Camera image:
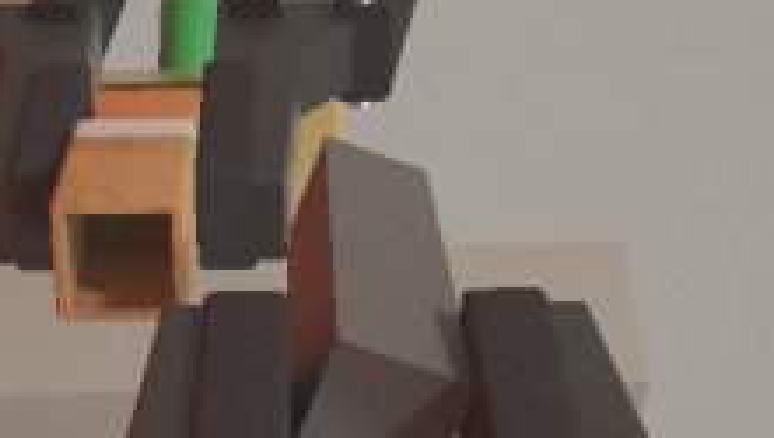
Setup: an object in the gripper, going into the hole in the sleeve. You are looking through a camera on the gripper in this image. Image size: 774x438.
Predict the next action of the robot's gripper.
Tilt the object's back end 5° away from the camera, pivoting on its tip. Roll it 21° counterclockwise, as seen from its back end. Shift the object 24.6 mm left and 10.9 mm away from the camera. Then slide it straight in.
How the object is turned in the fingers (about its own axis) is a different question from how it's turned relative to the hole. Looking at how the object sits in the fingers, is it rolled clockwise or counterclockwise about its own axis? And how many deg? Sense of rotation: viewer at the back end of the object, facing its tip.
clockwise, 21°
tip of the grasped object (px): (356, 200)
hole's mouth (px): (119, 262)
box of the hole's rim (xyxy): [63, 213, 175, 310]
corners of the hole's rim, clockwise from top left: (63, 214), (170, 213), (175, 309), (69, 310)
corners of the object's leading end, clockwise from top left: (325, 134), (426, 170), (387, 264), (288, 230)
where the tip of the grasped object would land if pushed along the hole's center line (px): (355, 187)
